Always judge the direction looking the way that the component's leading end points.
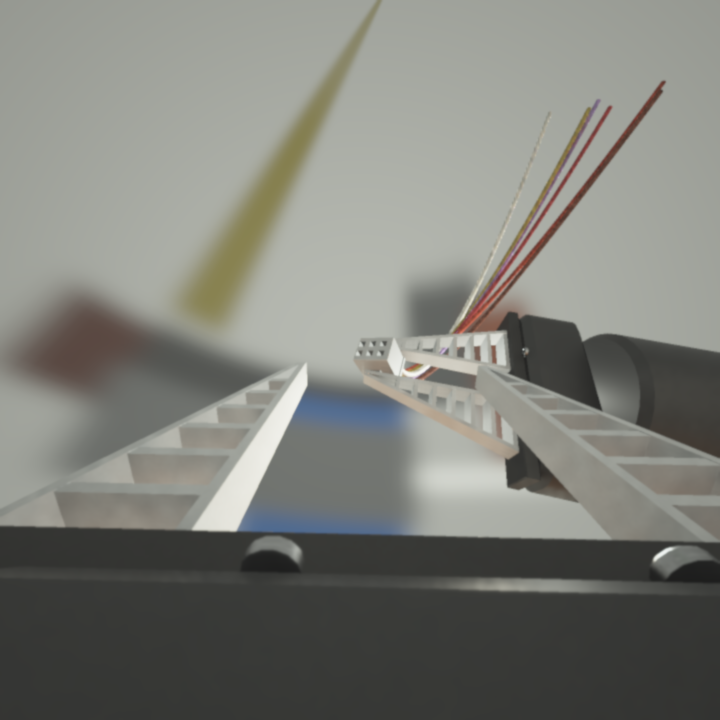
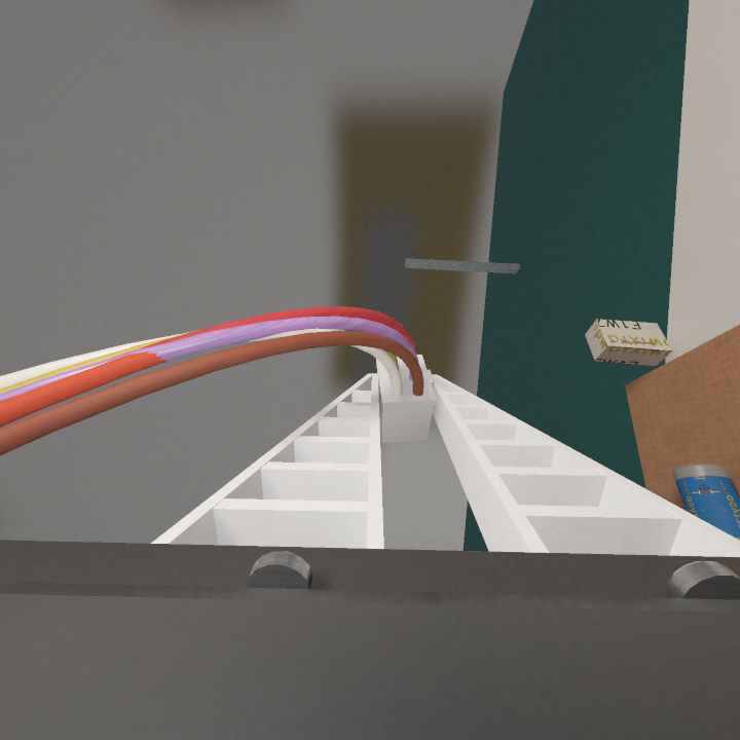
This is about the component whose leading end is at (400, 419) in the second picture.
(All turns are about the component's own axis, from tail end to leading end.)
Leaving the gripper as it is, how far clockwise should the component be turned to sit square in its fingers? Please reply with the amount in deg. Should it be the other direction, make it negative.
5

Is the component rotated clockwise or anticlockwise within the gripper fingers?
anticlockwise
